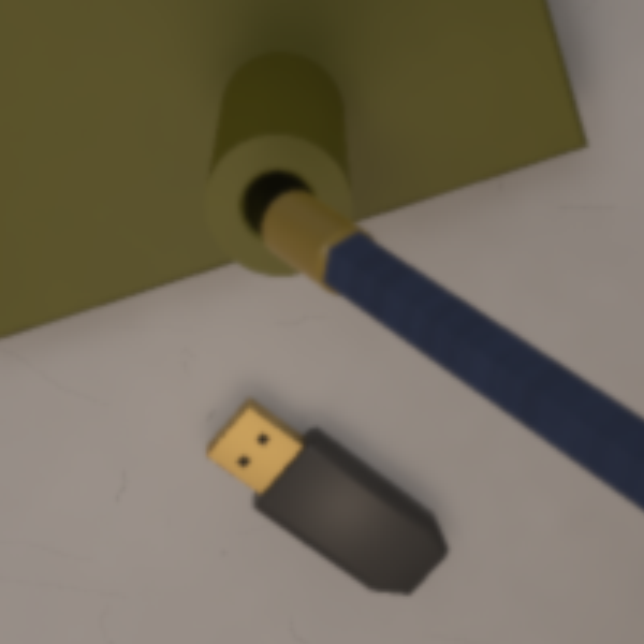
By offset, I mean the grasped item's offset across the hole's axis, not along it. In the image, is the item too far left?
No

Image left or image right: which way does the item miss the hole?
Image right

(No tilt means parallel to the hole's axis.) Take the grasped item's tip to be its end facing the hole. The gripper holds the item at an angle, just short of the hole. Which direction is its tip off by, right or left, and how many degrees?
Left, 30 degrees

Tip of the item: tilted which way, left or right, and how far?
30° to the left

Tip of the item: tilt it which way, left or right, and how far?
30° to the right

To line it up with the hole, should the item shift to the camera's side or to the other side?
the other side

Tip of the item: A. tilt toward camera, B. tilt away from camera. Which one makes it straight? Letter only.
B
